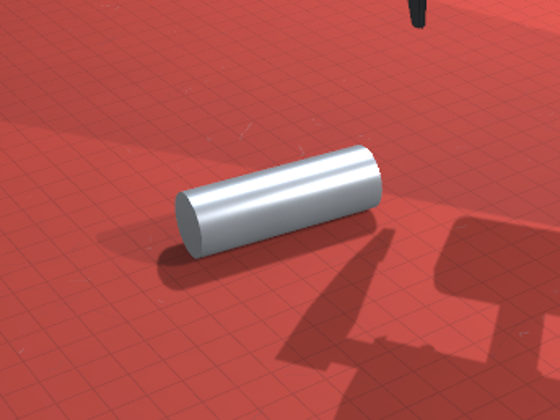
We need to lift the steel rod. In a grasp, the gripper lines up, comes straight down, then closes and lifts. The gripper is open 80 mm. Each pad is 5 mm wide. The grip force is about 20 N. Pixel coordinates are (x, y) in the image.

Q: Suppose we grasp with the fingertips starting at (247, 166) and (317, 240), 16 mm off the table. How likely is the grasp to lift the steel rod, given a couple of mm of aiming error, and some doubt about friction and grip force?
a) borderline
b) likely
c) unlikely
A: b
